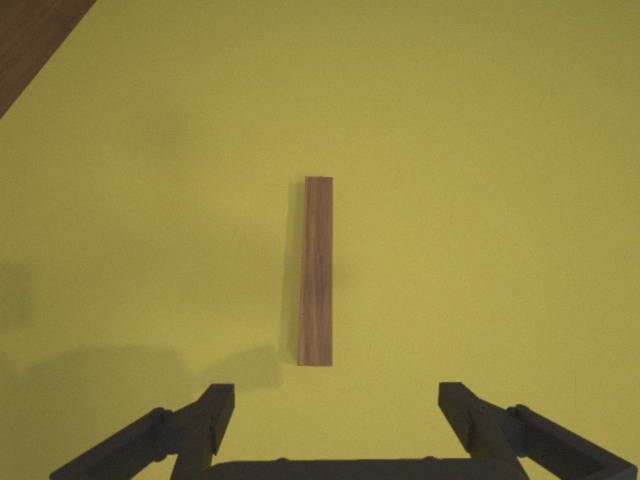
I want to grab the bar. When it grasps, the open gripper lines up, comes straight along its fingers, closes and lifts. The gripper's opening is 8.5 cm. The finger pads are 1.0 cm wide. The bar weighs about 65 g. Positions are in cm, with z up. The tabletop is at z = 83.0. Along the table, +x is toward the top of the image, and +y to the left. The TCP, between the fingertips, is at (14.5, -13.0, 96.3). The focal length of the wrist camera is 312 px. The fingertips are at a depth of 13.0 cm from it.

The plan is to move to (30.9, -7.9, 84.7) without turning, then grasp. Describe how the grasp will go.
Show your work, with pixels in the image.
Open fingertips: (227, 194) and (316, 194)
Their height above the table: 1.7 cm
Way in: a finger hits the bar at (326, 199).
Answer: A finger hits the bar on the way in.

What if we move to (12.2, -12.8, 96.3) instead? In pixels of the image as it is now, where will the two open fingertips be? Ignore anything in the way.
(224, 461) and (442, 459)

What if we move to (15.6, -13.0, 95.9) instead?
(239, 365) and (431, 364)

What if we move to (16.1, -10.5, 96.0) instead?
(183, 354) and (375, 353)

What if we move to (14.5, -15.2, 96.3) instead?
(288, 394) and (490, 393)

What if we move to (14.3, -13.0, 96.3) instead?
(234, 400) and (438, 399)

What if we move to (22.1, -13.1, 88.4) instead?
(271, 272) and (386, 272)

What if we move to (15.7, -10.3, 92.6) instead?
(202, 364) and (360, 363)
